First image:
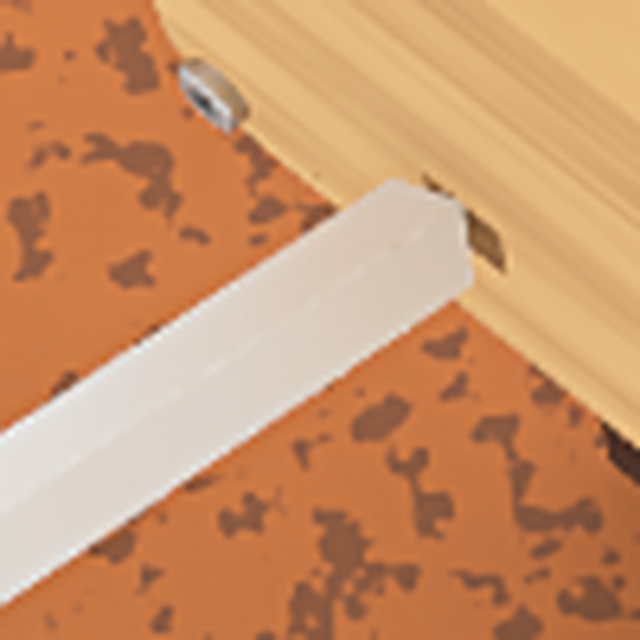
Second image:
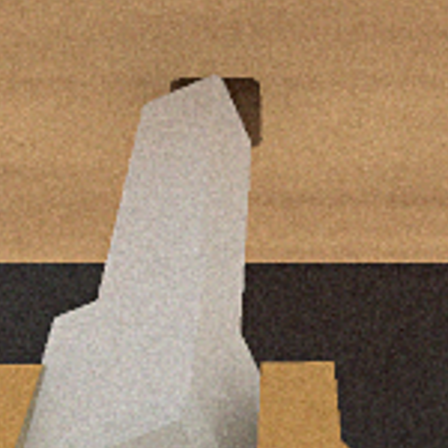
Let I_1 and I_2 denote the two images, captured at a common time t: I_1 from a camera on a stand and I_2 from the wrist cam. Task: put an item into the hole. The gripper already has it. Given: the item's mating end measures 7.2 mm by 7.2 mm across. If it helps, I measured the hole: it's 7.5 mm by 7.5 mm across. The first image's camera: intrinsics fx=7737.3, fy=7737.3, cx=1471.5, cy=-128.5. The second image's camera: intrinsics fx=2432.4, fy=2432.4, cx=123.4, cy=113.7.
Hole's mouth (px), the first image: (466, 226)
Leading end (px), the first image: (430, 232)
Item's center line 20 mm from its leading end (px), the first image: (237, 361)
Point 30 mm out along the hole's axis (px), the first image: (167, 520)
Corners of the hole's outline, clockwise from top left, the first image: (422, 171), (498, 232), (510, 280), (434, 219)
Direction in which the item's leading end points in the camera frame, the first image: [0.57, -0.41, 0.71]
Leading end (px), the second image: (196, 127)
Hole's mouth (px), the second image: (216, 113)
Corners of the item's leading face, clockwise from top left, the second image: (139, 106), (219, 72), (254, 149), (175, 182)
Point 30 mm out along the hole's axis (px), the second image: (201, 369)
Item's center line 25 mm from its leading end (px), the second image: (184, 216)
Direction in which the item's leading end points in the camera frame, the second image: [0.07, -0.25, 0.97]
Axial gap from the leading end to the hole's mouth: 2.0 mm
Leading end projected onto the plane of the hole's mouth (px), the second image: (197, 112)
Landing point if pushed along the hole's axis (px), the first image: (450, 213)
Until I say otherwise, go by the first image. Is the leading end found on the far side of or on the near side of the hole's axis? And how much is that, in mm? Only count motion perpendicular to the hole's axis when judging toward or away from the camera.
Far side, 0.5 mm
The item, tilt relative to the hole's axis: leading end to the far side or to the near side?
Far side
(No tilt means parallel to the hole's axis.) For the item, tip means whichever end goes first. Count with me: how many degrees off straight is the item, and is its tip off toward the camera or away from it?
23 degrees, away from the camera.
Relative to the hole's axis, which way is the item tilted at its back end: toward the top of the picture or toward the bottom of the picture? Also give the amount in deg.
Up, 9 degrees
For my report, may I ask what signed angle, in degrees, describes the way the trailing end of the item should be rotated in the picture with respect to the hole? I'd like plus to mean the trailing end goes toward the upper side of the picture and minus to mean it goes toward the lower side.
-9°
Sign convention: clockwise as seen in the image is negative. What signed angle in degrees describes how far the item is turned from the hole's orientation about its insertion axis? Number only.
23
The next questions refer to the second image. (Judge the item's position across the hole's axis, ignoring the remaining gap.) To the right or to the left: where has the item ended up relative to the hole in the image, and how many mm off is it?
To the left, 1.5 mm
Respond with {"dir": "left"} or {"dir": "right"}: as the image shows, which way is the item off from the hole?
{"dir": "left"}
